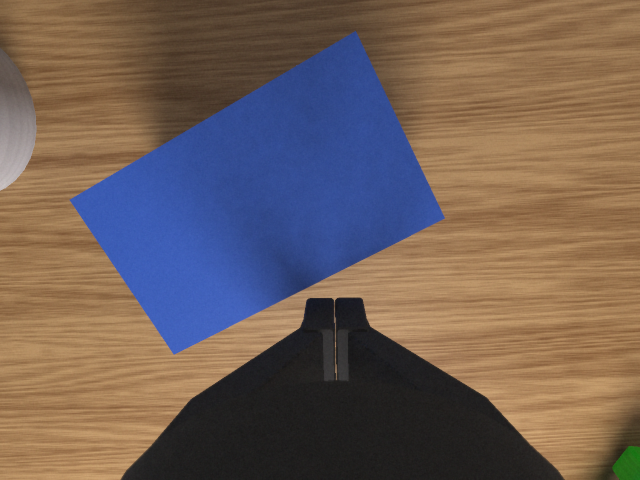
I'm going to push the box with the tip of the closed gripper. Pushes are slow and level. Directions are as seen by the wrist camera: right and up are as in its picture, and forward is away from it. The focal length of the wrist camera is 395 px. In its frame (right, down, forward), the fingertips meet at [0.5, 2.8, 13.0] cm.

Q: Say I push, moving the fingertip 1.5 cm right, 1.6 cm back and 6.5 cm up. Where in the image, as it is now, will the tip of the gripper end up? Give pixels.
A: [388, 112]

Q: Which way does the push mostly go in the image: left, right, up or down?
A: up

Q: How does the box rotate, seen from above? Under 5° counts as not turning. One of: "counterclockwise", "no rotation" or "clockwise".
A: counterclockwise

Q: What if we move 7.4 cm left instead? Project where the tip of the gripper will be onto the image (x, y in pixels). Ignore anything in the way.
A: [111, 323]

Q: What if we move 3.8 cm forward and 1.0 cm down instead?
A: [332, 327]

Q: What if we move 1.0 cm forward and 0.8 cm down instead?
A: [333, 340]

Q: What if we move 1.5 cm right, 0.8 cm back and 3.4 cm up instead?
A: [384, 219]

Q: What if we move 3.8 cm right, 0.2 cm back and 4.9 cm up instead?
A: [451, 174]

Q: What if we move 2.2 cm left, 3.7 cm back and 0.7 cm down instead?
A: [246, 386]
